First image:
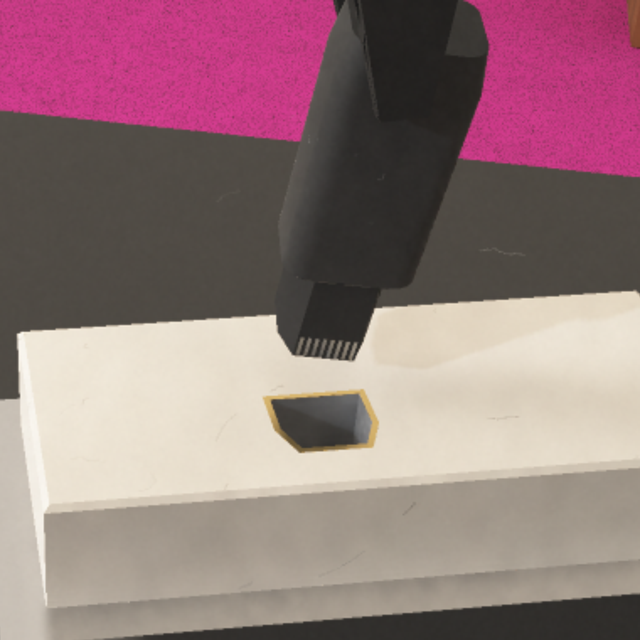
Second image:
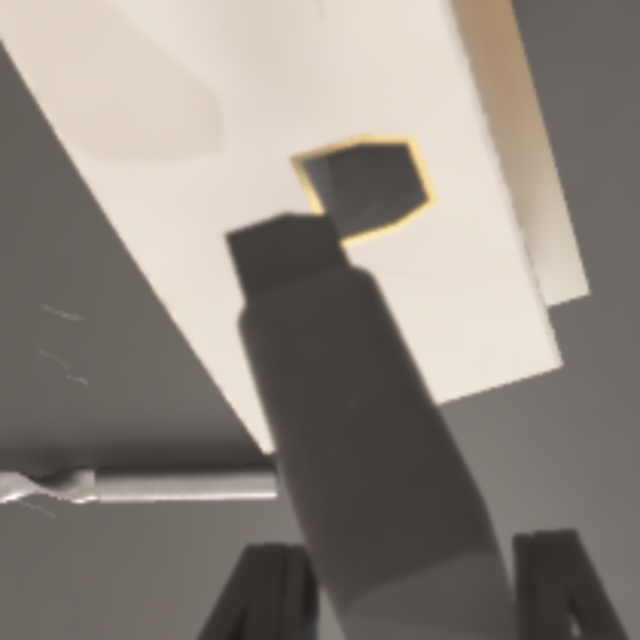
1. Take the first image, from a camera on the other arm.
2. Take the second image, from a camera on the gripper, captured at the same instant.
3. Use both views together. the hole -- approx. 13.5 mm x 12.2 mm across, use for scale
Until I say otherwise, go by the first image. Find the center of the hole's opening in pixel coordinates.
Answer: (324, 420)

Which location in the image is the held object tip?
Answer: (319, 331)

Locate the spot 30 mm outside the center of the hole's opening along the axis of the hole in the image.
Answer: (345, 238)

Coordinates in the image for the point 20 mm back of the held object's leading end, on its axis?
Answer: (352, 226)

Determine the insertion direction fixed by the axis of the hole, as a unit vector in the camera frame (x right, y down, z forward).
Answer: [0.01, 0.79, 0.61]

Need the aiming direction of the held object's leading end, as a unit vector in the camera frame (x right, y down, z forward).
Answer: [-0.11, 0.66, 0.75]

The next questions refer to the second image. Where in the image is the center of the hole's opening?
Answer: (369, 187)

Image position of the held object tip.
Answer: (288, 261)

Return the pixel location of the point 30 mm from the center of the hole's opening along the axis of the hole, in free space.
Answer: (401, 389)

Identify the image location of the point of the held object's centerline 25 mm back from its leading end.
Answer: (345, 410)

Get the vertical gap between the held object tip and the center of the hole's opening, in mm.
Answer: 8.8

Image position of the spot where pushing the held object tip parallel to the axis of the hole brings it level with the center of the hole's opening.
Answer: (284, 208)

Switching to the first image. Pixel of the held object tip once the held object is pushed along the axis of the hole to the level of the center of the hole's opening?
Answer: (314, 381)

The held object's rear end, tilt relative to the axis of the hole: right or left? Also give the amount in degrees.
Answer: 8° right

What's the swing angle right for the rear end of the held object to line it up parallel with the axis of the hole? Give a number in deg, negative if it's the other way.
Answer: -8

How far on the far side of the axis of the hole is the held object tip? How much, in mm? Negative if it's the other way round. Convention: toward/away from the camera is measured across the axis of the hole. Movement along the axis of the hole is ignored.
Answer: +9.9

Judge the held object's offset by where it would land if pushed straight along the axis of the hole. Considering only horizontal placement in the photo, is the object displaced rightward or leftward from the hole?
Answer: It's displaced leftward.

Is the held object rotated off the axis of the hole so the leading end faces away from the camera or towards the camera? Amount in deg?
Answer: 10° away

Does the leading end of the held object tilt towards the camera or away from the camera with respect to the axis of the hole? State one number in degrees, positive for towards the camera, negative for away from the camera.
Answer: -10

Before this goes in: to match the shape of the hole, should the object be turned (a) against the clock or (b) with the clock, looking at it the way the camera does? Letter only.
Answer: a

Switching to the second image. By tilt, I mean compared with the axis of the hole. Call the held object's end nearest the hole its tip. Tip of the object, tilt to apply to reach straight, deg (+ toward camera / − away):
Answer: 8°

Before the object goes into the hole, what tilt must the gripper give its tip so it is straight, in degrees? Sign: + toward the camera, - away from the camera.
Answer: +8°
